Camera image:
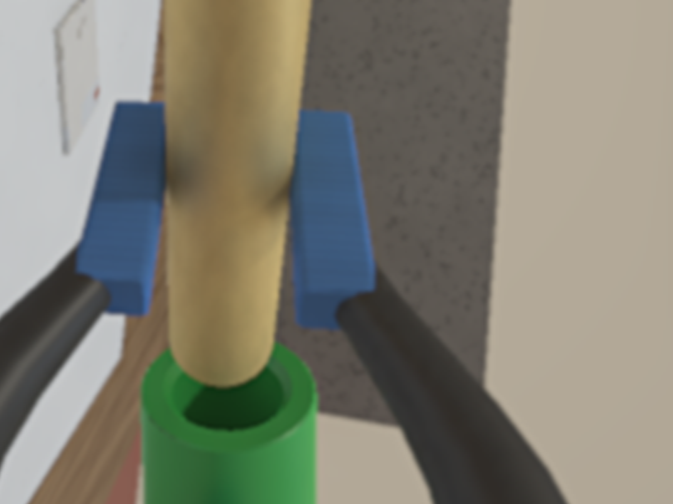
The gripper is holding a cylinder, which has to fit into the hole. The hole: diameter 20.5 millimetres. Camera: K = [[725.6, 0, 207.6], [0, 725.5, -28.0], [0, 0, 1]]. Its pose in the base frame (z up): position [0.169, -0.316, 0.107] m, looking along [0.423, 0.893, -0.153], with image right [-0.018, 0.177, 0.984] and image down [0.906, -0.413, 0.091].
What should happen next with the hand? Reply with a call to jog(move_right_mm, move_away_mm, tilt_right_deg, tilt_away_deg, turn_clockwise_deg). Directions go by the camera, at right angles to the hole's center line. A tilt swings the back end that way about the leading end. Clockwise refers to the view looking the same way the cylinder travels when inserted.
jog(1.1, 4.2, -2, 25, 0)
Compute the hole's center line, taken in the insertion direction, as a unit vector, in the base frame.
[0.95, -0.31, 0.09]
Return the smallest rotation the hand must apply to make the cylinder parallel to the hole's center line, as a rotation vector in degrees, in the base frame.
[0, -6, -24]
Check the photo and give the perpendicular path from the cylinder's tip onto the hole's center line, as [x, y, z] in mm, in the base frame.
[1.3, 4.1, 0.4]
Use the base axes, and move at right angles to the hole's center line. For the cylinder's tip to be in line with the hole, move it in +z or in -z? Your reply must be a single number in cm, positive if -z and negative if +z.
-0.04
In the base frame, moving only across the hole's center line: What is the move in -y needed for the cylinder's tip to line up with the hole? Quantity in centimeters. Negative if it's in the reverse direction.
-0.41
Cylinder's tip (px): (220, 333)
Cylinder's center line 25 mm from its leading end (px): (225, 238)
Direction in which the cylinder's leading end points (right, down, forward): [-0.02, 0.85, 0.52]
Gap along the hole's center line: 1.25 cm
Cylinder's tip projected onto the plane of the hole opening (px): (221, 399)
